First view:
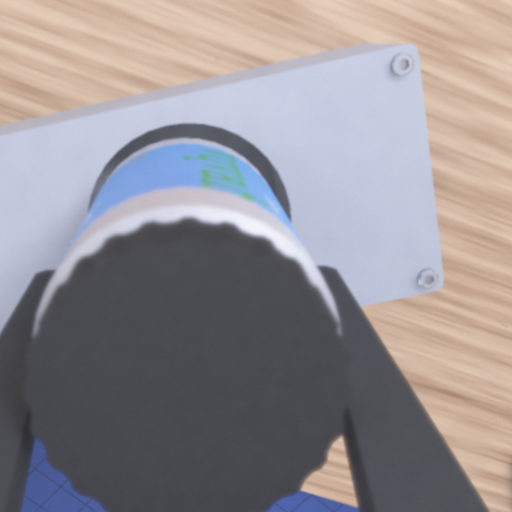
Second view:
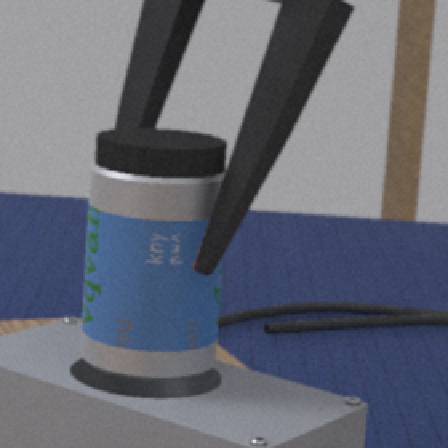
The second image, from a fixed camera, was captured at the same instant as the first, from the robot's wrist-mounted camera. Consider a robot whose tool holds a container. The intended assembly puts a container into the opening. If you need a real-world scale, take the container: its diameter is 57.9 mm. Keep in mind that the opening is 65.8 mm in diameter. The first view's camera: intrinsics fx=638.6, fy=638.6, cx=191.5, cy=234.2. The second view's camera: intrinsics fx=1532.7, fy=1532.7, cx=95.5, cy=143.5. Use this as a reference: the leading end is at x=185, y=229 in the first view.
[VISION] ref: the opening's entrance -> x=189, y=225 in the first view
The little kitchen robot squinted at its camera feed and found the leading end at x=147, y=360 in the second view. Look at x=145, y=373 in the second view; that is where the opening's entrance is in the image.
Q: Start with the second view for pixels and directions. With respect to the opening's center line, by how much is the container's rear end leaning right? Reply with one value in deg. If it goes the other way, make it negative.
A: 0.0

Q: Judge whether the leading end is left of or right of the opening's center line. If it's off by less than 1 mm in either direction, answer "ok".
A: ok

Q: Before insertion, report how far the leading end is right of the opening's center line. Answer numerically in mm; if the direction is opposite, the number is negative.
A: 0.4

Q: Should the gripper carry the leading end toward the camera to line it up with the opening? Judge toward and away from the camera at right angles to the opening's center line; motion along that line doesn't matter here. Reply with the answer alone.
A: No

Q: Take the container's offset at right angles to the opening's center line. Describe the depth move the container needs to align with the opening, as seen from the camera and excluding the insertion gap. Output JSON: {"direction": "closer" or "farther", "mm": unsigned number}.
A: {"direction": "farther", "mm": 1.3}
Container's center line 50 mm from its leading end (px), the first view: x=186, y=289
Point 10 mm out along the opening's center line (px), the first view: x=189, y=234
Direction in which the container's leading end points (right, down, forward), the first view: [-0.01, -0.29, 0.96]
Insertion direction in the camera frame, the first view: [-0.01, -0.29, 0.96]
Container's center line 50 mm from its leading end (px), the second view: x=154, y=247
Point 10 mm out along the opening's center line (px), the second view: x=147, y=351
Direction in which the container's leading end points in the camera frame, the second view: [-0.06, 0.99, 0.16]
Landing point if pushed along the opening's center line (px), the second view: x=146, y=374
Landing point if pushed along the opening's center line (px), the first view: x=185, y=224
